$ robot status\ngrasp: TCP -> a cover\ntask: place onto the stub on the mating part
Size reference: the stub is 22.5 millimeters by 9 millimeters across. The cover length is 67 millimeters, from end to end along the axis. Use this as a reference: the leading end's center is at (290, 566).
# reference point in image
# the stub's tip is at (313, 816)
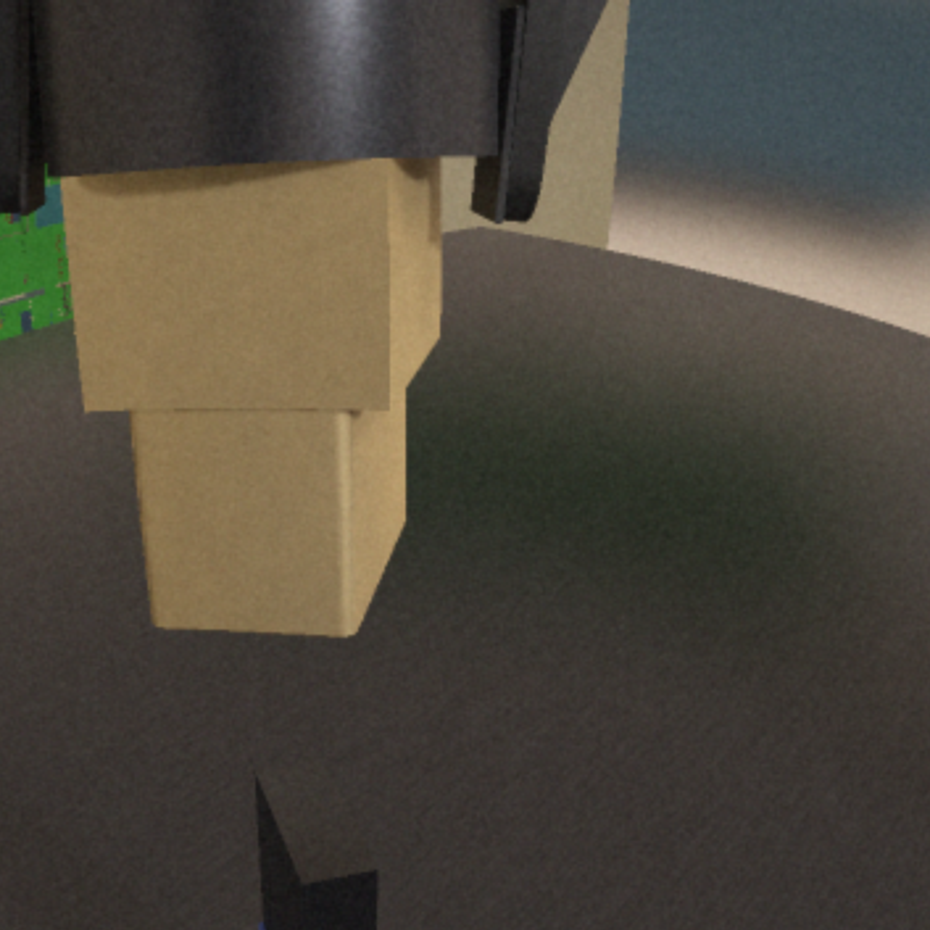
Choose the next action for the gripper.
Tilt the cover's top 3.7° nearer to the camera, pivoting on its leading end. Roll it 28.2° anticlockwise, as seen from its top. Shift the cover 2.1 mm to the right and 5.9 mm nearer to the camera. Then guide it straight on.
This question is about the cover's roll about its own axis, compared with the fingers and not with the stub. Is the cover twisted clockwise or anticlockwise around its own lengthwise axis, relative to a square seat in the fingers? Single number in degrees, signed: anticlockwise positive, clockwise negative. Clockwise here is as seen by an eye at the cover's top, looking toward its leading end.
-17.2
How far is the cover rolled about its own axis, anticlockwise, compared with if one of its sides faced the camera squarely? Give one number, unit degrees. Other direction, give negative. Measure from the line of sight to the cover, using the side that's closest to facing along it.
-14.5
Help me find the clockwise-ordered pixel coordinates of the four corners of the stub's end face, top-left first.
(254, 770), (322, 757), (378, 869), (302, 884)
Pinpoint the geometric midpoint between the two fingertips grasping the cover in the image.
(261, 204)
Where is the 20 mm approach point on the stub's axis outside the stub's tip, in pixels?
(311, 674)
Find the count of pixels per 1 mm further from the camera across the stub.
5.2
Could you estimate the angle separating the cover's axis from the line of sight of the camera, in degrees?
67.6°
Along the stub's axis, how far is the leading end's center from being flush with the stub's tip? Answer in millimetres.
30.3 mm
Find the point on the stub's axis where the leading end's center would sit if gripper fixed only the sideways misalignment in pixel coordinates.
(310, 590)
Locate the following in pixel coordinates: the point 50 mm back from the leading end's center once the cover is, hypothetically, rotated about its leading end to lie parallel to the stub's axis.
(285, 98)
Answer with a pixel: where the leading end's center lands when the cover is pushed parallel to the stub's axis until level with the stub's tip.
(295, 787)
